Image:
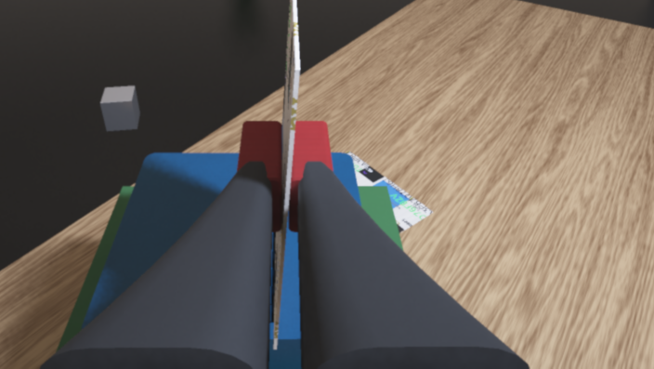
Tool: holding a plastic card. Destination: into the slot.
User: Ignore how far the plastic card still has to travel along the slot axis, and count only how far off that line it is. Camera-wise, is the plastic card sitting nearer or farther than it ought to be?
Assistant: nearer

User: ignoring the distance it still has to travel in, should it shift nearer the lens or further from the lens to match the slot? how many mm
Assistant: further from the lens, 11.2 mm

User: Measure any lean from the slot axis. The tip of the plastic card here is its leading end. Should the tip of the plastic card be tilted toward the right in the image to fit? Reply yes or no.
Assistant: yes

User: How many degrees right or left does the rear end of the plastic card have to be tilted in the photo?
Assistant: 3° left.

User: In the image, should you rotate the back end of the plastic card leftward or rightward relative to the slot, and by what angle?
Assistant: Leftward, 3°
